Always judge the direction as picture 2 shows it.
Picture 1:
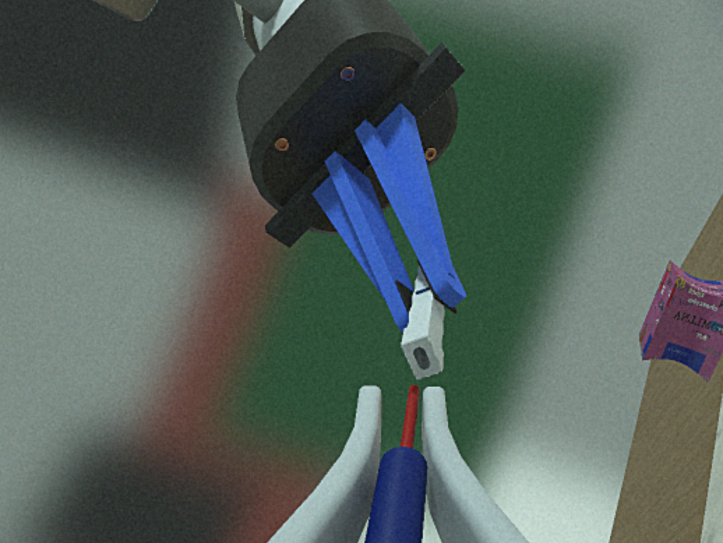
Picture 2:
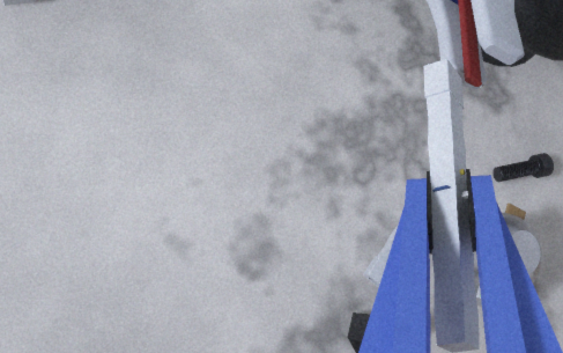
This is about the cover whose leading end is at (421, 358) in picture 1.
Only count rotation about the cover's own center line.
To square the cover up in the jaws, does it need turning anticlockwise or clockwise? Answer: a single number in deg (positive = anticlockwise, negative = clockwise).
-22
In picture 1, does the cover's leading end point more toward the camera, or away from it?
Toward
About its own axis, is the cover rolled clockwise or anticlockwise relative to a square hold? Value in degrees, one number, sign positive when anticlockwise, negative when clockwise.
22
